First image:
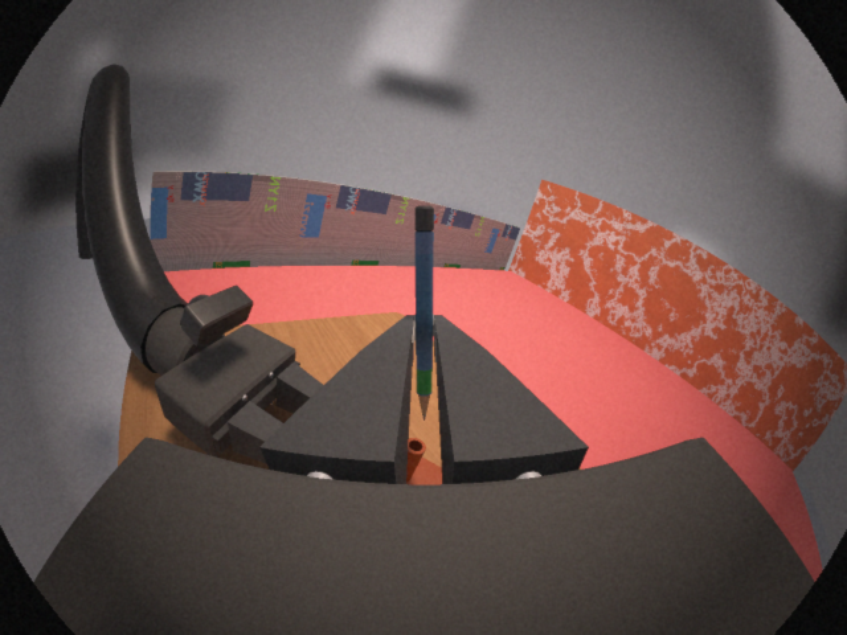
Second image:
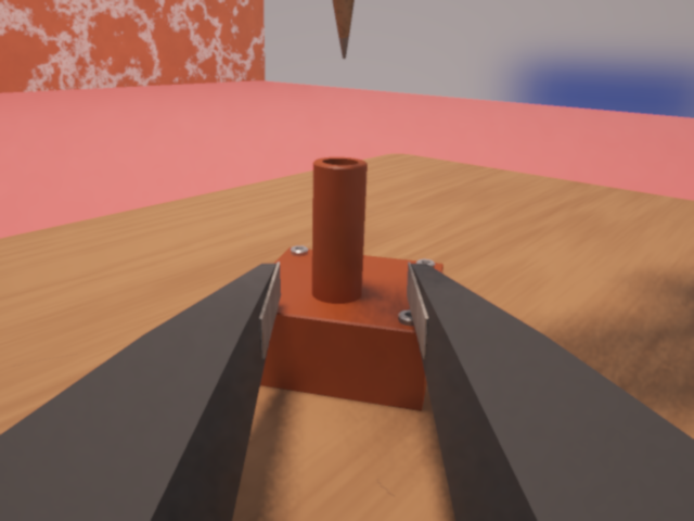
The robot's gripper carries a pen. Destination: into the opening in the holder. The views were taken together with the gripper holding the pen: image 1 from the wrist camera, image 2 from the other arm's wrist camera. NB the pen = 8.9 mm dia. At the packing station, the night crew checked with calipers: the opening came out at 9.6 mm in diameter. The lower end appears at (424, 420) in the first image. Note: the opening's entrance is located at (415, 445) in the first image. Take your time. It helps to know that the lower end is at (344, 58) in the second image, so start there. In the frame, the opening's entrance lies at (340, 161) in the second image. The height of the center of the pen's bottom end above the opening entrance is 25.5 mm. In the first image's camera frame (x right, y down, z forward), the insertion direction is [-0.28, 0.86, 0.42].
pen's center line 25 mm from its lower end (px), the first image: (424, 386)
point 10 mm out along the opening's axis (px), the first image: (419, 436)
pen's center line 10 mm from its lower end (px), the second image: (343, 15)
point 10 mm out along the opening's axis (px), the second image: (341, 122)
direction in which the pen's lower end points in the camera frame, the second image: [0.02, 0.78, 0.62]
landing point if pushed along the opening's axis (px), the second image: (341, 162)
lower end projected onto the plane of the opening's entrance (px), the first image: (413, 445)

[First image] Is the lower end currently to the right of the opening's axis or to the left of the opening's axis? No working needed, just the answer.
left

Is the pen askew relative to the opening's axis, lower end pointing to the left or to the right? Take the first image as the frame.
right

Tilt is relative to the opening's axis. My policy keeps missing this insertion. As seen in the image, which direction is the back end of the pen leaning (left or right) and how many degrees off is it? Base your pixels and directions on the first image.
Left, 17 degrees

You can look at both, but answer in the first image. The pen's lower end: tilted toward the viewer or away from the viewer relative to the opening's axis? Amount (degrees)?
toward, 1 degree

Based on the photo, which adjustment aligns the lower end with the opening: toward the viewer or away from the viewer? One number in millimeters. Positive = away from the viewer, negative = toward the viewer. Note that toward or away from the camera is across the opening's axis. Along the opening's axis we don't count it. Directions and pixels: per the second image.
+2

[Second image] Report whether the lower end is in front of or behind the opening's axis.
in front
